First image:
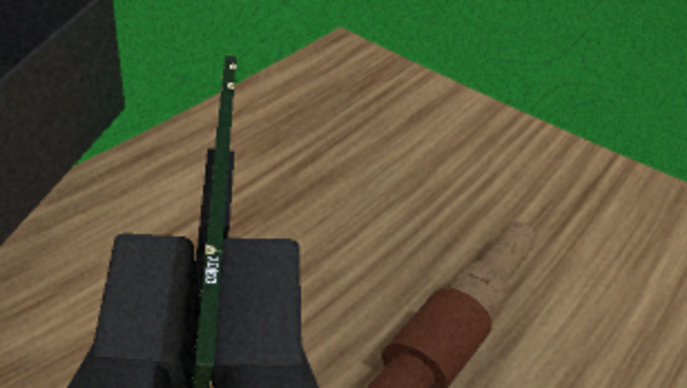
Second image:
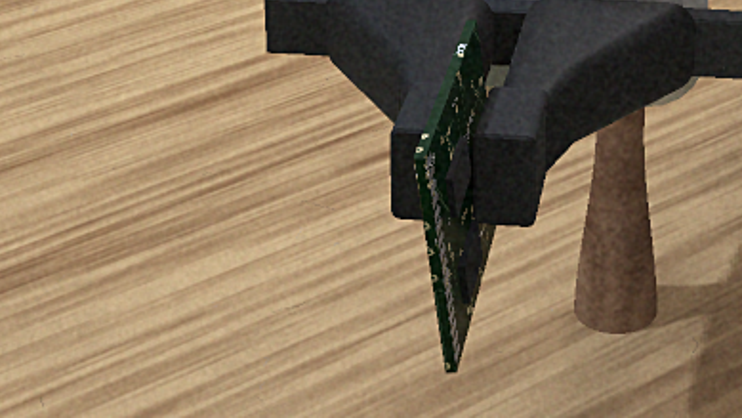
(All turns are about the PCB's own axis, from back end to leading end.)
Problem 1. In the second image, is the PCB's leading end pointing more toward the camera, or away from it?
Toward
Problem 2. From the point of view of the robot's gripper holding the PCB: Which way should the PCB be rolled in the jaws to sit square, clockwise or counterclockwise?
Counterclockwise
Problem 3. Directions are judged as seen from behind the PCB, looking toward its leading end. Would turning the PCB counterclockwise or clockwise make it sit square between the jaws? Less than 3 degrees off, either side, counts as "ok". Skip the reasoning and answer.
Counterclockwise
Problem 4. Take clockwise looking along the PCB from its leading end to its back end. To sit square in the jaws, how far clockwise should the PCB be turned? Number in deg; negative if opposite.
+7
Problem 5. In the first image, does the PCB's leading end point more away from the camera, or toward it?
Away
